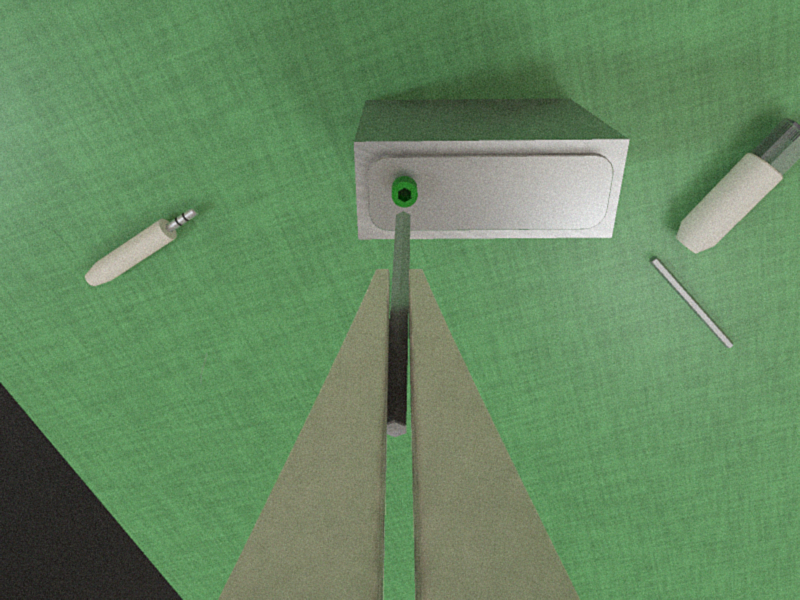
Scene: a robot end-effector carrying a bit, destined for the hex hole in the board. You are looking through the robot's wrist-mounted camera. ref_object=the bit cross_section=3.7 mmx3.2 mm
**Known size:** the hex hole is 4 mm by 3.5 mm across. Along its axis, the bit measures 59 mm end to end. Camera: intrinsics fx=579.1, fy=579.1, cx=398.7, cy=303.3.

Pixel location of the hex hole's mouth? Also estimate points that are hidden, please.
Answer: (404, 195)
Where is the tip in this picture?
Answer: (403, 217)
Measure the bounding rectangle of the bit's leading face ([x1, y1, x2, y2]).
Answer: [395, 211, 410, 224]
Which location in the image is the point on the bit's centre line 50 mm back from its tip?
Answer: (396, 384)
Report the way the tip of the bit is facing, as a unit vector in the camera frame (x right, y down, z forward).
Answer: [0.03, -0.62, 0.78]
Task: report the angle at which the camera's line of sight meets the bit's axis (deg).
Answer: 30 degrees
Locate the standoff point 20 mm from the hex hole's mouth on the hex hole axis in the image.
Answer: (405, 223)
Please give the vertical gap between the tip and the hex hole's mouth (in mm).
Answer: 23.8 mm
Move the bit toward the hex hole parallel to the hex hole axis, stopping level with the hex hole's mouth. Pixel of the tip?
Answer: (402, 184)
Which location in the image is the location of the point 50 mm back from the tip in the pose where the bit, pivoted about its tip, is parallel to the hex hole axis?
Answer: (405, 342)
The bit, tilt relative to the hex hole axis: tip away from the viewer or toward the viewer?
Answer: toward
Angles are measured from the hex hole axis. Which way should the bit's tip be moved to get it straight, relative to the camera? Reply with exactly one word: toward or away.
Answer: away
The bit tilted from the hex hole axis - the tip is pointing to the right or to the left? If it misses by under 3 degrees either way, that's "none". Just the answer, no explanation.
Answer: none
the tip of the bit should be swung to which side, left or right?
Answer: left
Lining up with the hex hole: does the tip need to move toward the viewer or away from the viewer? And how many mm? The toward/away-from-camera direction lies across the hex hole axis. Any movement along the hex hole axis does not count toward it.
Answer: away, 2.8 mm
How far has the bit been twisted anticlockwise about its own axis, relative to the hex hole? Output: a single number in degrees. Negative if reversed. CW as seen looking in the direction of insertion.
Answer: -1
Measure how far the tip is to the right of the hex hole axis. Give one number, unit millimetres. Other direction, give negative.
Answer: -0.4
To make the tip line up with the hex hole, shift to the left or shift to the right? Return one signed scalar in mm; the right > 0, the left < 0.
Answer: 0.4
